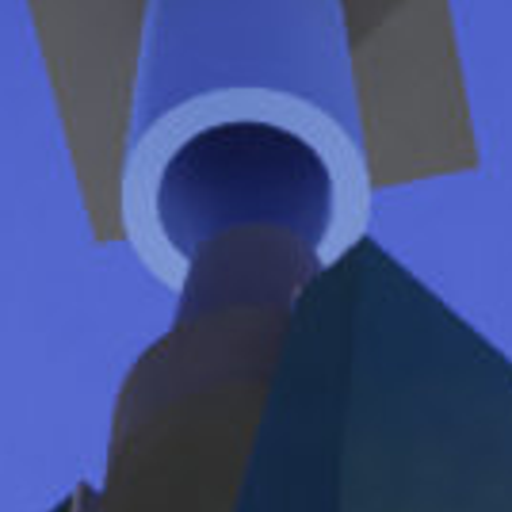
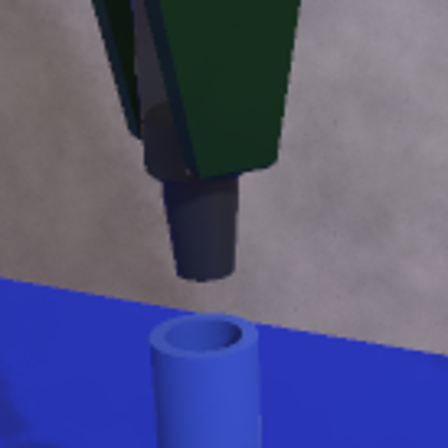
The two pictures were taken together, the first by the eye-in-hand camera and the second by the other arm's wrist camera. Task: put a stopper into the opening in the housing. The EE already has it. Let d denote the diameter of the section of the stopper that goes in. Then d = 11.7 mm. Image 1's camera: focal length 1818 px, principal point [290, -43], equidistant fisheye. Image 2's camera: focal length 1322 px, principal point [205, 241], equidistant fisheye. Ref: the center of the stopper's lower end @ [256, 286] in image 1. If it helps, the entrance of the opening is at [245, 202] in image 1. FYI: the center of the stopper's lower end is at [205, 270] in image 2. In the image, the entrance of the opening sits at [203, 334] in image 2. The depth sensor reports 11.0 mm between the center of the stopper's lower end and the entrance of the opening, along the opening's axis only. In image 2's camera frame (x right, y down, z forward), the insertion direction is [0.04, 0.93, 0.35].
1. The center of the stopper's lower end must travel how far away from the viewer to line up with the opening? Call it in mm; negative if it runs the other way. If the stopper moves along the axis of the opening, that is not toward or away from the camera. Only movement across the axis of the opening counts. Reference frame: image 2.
-0.3
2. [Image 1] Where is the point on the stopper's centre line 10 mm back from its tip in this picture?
[256, 364]
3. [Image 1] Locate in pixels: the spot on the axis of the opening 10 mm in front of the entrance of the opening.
[246, 270]
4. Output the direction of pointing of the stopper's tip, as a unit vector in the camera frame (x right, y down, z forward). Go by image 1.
[-0.02, -0.31, 0.95]
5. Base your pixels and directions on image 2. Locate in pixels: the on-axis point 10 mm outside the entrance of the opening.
[200, 277]
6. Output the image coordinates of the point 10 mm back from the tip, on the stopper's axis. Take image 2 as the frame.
[201, 210]
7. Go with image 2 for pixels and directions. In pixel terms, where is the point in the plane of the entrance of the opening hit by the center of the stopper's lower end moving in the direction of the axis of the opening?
[208, 333]
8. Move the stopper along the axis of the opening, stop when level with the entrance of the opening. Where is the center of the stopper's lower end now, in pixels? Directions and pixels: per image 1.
[254, 210]
